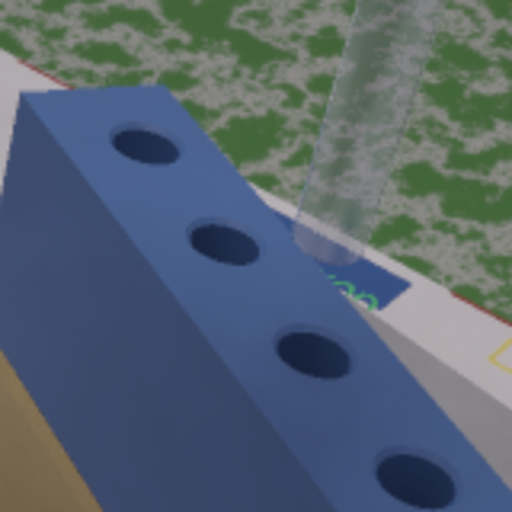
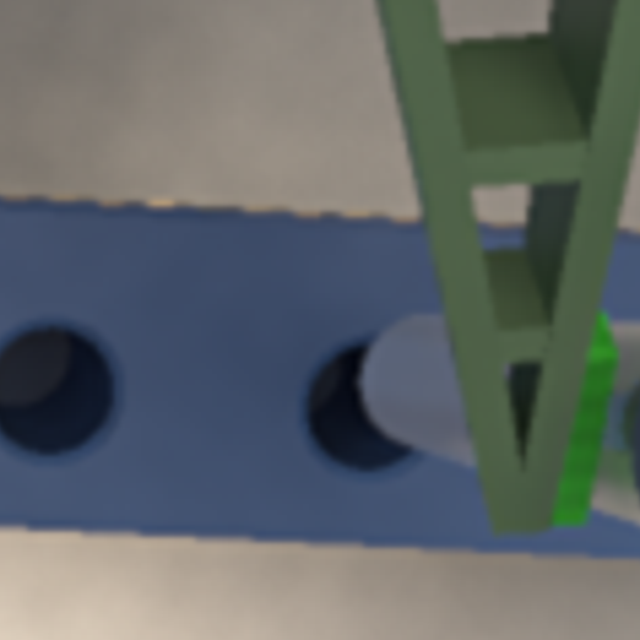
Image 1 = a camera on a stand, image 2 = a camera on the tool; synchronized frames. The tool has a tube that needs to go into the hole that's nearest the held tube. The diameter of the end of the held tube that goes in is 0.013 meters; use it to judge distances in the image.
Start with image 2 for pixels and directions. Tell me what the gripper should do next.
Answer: Tilt the tube's back end 3 degrees right and 4 degrees down in the image, pivoting on its leading end. Shift the tube 5.6 mm down in the image. Then slide it straight in.
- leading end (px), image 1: [327, 243]
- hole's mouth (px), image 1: [315, 350]
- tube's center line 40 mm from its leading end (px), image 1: [388, 45]
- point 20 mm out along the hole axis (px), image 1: [345, 260]
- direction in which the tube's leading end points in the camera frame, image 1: [-0.21, 0.73, 0.65]
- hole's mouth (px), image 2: [371, 408]
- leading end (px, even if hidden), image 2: [426, 380]
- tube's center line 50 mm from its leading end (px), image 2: [549, 404]
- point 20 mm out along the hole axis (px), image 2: [416, 431]
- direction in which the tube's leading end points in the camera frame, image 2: [0.01, -0.13, 0.99]
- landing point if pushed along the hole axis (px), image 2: [370, 357]
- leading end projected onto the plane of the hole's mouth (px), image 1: [291, 356]
